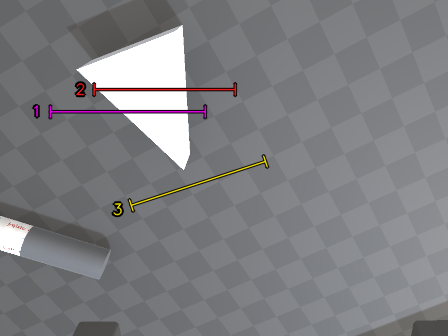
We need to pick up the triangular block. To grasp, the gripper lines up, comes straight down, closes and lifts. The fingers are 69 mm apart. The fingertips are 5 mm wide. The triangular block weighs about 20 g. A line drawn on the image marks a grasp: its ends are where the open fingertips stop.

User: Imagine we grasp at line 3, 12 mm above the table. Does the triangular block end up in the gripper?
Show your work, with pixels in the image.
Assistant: Open fingertips: (131, 205) and (265, 161)
Way in: clear.
Between the pads: nothing. They close 9 mm to the side of it.
Answer: No
